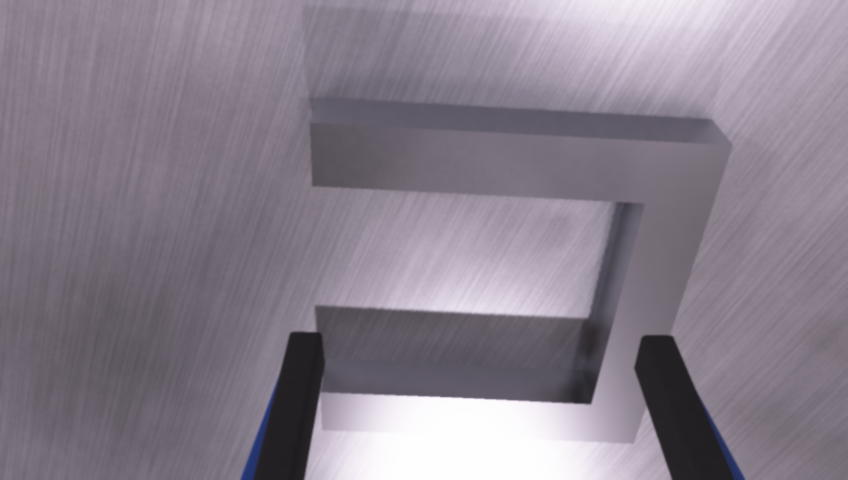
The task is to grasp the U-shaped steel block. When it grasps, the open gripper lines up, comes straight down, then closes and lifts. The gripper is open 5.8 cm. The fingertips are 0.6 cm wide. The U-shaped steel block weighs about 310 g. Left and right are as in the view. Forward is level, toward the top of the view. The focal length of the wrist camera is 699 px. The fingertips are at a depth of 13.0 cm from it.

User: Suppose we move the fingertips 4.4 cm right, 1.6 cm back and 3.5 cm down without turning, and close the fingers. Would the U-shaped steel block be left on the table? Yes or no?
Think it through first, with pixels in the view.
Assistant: Open fingertips: (532, 298) and (775, 301)
Their height above the table: 0.7 cm
Way in: clear.
The fingers overlap it by 0.5 cm from their tips.
Width at the pads: 1.4 cm
Once gripped, the pads press on it head-on.
Weight: about 310 g
Center of mass: (533, 293), 2.6 cm horizontally from the middle of where it's gripped
The pads can hold that.
Answer: No
